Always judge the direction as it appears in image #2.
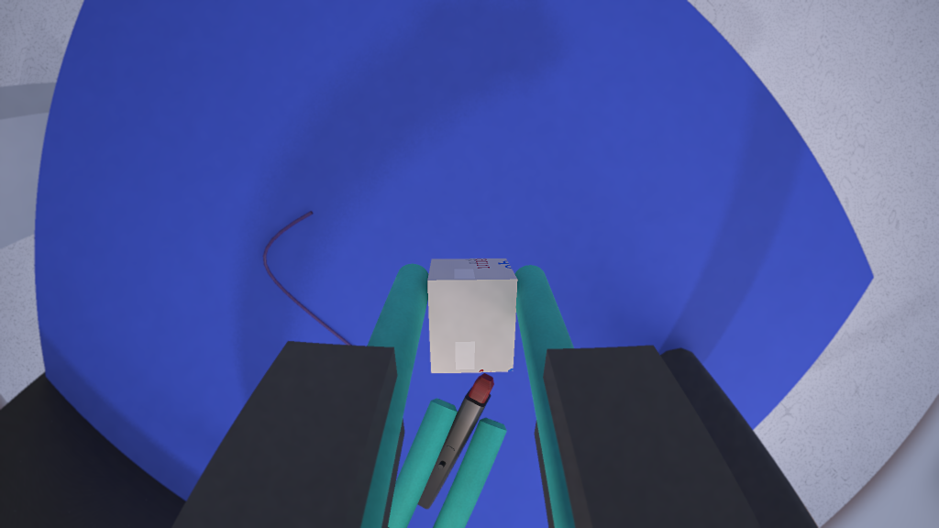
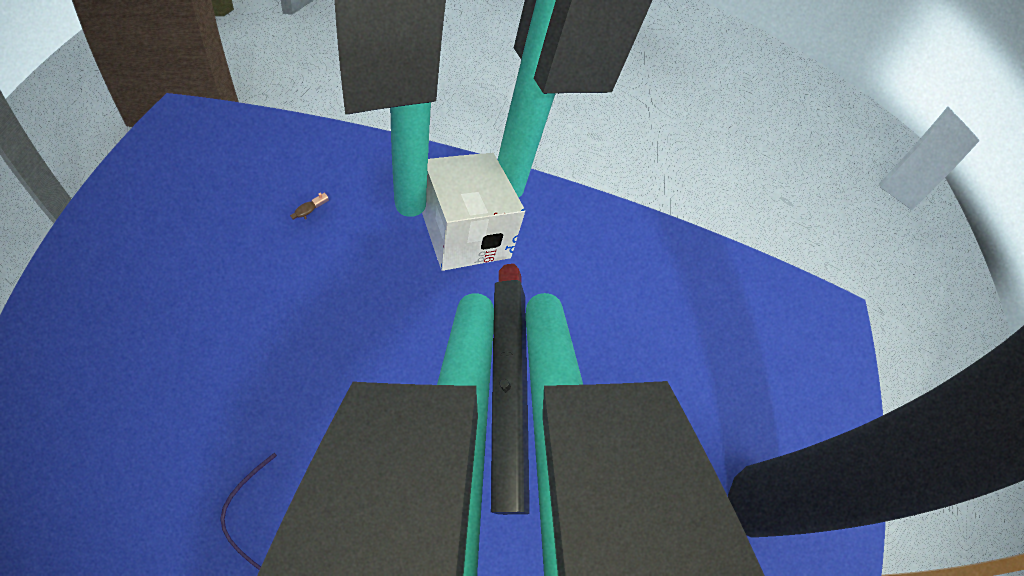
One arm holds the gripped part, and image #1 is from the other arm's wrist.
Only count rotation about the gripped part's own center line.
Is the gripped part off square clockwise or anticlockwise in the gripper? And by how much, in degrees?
Anticlockwise, 11 degrees
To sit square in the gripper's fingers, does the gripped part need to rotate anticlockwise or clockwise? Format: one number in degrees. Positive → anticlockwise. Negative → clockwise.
-11
